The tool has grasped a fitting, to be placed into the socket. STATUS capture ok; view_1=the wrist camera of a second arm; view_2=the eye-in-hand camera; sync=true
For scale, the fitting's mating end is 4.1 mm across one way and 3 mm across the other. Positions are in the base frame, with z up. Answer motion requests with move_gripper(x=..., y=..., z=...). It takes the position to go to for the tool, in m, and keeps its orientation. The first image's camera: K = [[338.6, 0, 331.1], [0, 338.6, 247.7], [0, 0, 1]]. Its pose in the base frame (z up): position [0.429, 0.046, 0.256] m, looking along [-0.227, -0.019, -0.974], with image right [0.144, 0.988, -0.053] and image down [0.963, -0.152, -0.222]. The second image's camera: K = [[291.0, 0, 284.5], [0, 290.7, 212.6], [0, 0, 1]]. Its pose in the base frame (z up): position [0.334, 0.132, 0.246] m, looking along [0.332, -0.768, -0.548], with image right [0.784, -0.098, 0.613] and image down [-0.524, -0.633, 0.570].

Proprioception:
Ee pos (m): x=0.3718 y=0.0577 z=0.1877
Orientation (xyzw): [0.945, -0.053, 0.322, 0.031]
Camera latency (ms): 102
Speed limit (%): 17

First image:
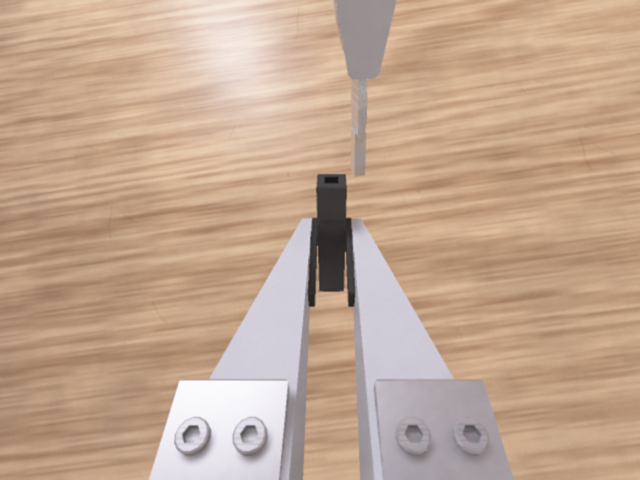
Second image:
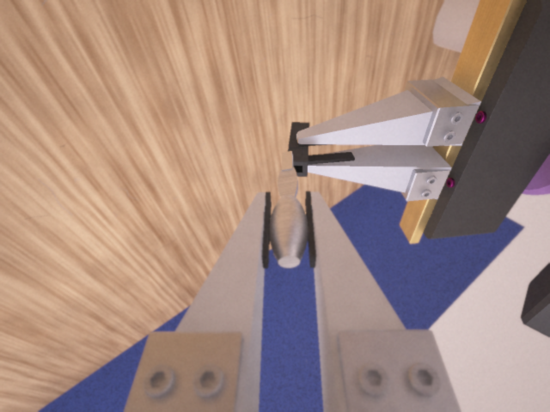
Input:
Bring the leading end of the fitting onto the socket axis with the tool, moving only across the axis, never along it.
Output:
move_gripper(x=0.3736, y=0.0501, z=0.1907)
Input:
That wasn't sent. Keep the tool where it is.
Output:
move_gripper(x=0.3718, y=0.0577, z=0.1877)
